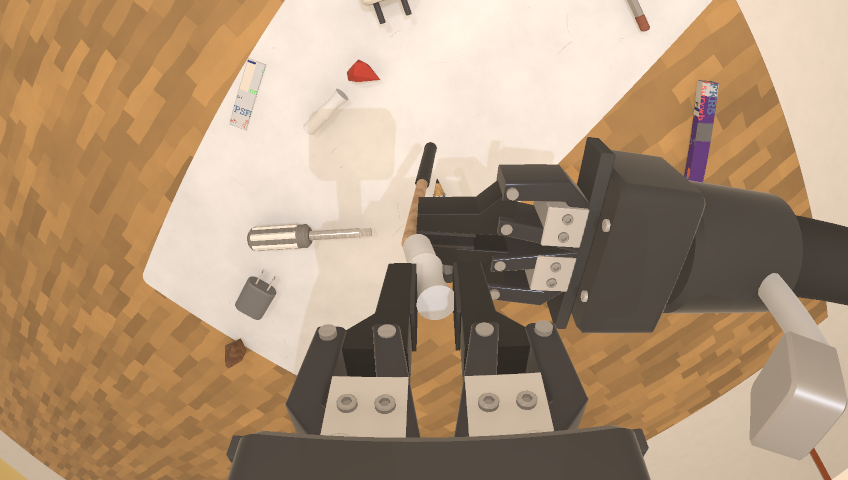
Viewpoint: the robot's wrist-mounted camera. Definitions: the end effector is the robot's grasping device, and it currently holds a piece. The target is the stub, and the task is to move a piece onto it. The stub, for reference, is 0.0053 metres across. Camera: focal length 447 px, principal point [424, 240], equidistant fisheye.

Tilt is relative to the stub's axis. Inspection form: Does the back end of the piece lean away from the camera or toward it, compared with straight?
The back end leans 9° toward the camera.

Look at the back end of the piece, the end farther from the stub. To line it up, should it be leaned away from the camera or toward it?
Away

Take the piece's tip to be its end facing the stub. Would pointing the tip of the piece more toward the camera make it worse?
No

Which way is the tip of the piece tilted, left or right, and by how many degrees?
Left, 13 degrees

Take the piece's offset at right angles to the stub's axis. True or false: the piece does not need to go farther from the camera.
False

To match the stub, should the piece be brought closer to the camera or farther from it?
Farther

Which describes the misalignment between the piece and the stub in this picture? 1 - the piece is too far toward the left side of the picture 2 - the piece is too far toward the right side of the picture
2
